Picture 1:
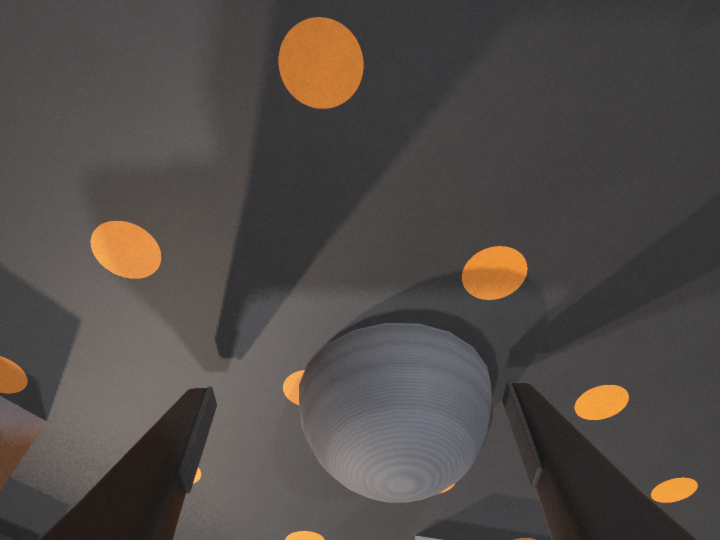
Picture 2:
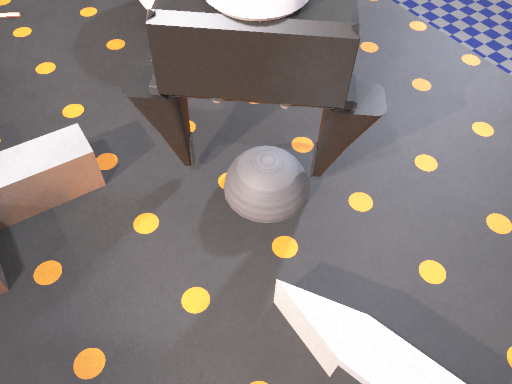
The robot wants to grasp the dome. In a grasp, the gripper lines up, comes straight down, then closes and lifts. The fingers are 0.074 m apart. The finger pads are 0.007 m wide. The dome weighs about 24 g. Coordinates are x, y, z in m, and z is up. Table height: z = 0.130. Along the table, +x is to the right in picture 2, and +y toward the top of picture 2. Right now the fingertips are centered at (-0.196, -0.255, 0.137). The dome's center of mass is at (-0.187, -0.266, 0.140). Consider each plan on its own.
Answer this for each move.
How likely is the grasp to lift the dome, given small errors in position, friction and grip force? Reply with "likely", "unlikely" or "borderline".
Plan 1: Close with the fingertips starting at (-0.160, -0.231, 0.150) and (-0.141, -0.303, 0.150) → unlikely
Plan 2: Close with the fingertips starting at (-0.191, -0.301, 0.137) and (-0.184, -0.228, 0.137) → likely
